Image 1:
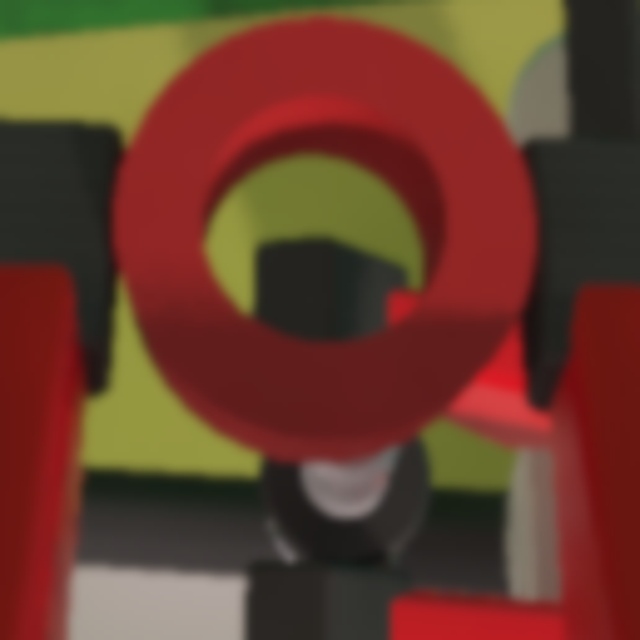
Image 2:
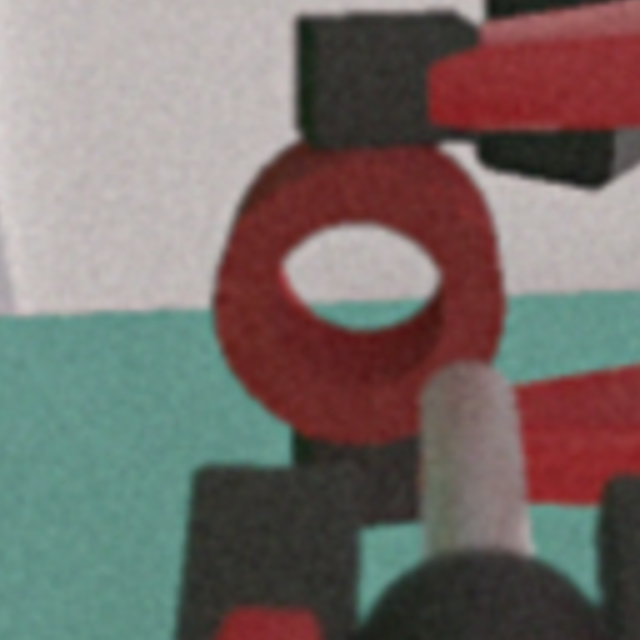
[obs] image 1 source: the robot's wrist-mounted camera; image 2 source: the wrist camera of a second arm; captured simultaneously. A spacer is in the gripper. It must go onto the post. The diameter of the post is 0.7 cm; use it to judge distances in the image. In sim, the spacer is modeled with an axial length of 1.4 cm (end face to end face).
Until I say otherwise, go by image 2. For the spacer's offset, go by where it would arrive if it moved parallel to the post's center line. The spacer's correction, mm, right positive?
9 mm
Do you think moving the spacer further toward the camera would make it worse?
Yes
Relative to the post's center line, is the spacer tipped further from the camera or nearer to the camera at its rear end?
further
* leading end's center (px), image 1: (313, 264)
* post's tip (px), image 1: (349, 428)
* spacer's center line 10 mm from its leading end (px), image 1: (321, 229)
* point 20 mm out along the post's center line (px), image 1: (354, 387)
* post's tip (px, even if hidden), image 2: (468, 398)
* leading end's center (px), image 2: (358, 309)
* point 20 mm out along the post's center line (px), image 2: (462, 293)
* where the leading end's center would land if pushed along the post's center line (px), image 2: (353, 366)
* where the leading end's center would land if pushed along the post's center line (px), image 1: (314, 295)
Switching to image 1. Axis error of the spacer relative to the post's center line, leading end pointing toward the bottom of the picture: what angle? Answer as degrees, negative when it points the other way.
-0.1
